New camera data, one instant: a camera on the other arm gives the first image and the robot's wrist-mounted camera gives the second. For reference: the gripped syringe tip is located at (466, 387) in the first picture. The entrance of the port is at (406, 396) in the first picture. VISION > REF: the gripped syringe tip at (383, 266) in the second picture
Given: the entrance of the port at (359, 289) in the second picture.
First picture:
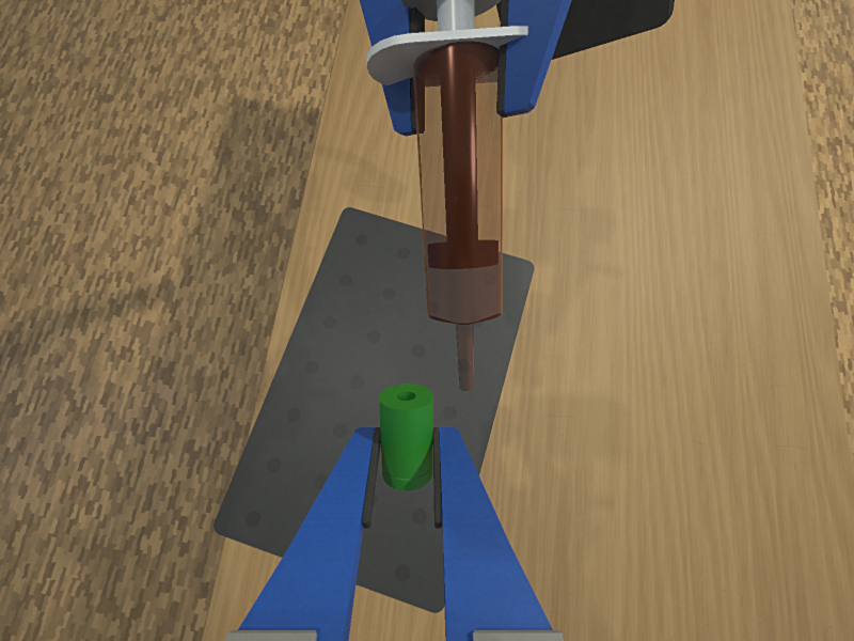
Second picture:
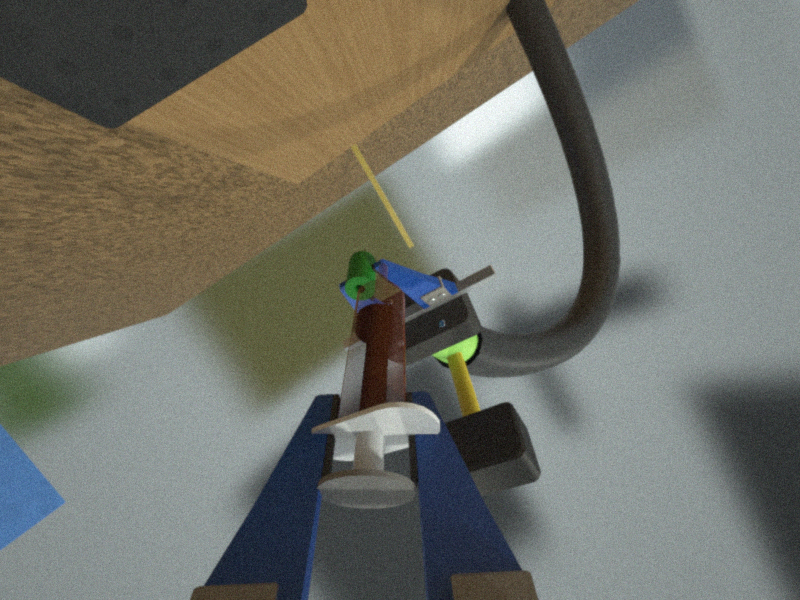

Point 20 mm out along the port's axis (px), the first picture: (405, 332)
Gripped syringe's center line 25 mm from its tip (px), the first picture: (464, 310)
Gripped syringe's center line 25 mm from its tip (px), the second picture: (380, 299)
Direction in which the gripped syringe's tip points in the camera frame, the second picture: [0.00, -0.66, 0.75]
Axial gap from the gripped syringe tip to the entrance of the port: 0.3 mm
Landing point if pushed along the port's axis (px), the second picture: (383, 266)
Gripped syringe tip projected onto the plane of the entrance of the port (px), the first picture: (466, 388)

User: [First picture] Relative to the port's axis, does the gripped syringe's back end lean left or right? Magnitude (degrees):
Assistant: 3 degrees left

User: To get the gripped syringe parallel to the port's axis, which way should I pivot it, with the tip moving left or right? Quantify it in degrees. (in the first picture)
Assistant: 3 degrees left

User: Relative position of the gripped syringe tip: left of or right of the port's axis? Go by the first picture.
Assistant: Right

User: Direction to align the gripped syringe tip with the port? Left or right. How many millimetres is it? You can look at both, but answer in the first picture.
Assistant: 18.4 mm left

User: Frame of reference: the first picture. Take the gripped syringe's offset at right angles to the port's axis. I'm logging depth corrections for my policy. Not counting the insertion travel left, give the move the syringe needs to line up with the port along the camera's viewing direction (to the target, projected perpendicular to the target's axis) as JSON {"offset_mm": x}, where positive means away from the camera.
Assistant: {"offset_mm": -5.4}

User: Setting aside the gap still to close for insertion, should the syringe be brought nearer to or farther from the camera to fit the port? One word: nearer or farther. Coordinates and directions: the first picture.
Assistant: nearer

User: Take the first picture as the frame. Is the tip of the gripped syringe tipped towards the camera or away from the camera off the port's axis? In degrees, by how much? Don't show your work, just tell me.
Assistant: 1 degree away

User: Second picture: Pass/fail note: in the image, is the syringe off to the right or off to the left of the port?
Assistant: Off to the right

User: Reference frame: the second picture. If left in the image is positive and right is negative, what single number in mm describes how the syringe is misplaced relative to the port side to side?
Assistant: -11.4 mm
